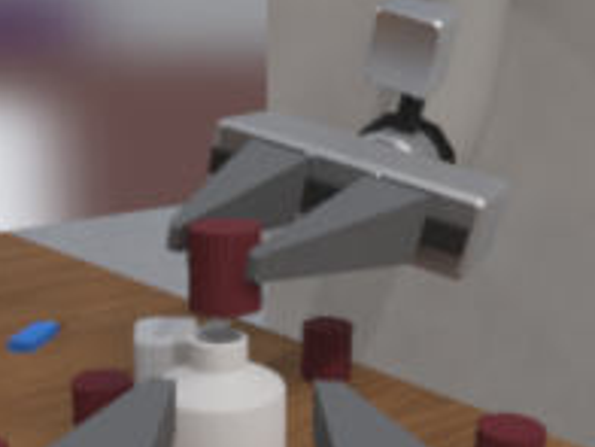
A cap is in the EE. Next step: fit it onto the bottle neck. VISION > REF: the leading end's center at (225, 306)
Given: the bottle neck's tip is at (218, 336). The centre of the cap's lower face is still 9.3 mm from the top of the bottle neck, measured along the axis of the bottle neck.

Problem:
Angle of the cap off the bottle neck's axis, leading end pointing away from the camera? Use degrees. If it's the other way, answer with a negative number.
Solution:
0
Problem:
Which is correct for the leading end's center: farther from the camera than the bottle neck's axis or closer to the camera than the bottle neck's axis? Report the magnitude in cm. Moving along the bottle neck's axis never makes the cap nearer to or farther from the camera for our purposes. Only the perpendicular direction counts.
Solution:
Can't tell exactly from this view: somewhere between 0.40 cm farther and 1.90 cm farther. A closer look or another angle would help.
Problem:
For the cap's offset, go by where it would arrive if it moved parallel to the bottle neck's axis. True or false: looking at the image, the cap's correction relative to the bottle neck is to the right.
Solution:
False
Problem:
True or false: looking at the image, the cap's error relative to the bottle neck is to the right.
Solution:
True
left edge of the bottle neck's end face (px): (190, 337)
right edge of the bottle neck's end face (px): (246, 336)
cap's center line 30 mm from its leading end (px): (224, 229)
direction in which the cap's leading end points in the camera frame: [-0.01, 0.94, 0.35]
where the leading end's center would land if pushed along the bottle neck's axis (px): (226, 329)
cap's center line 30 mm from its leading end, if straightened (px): (224, 229)
